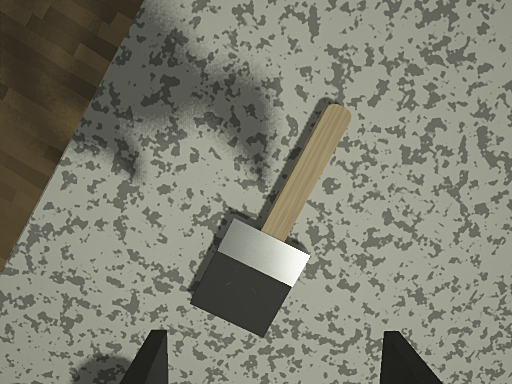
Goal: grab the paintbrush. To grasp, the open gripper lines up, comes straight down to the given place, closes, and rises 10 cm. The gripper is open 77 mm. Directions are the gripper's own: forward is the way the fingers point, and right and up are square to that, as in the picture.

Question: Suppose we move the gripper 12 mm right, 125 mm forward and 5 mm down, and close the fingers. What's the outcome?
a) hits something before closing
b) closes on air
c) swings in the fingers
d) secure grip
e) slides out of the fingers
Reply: a

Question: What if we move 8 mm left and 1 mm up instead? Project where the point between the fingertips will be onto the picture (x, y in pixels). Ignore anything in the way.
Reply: (253, 354)

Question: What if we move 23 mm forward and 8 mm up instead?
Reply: (271, 307)

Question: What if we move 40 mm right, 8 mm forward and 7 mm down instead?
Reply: (376, 362)

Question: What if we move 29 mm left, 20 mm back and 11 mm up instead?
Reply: (181, 368)

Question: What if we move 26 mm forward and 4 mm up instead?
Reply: (271, 310)

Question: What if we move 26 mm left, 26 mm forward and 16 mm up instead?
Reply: (210, 285)

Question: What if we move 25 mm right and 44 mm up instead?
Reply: (352, 243)
